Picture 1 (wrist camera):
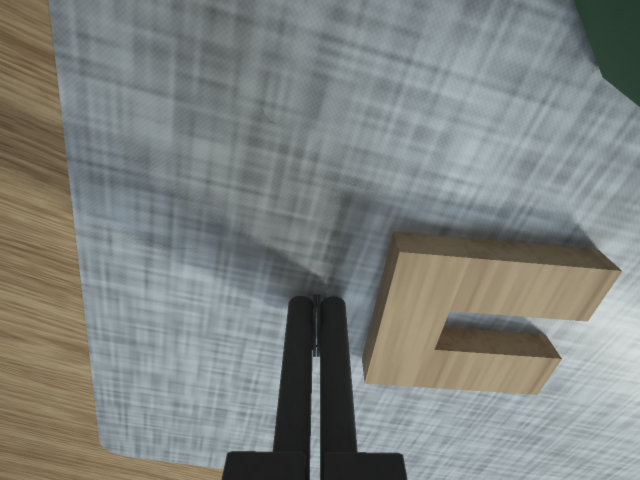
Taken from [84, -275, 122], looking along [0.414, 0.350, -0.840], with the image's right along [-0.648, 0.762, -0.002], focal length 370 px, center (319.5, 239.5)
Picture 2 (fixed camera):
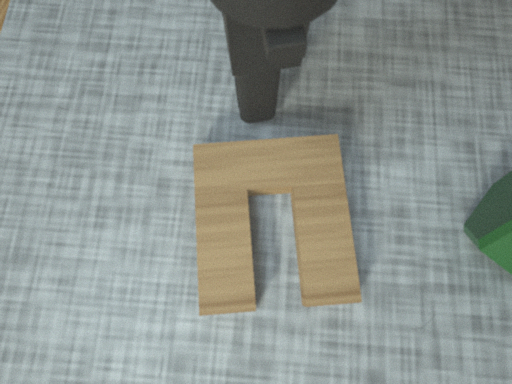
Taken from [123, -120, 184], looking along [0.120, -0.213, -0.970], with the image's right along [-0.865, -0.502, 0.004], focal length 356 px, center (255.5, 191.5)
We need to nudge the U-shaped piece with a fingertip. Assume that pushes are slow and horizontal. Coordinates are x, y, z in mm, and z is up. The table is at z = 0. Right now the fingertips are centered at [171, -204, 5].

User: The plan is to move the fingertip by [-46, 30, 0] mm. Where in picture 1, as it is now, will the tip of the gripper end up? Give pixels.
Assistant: [445, 284]

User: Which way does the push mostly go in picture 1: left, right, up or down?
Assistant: right

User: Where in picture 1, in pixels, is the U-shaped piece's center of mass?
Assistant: [464, 320]

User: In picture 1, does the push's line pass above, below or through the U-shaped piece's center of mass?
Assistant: Above it

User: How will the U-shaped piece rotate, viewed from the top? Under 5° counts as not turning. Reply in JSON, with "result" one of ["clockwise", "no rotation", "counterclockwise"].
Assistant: {"result": "clockwise"}

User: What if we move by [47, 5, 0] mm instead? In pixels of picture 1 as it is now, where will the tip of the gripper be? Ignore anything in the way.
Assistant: [262, 370]
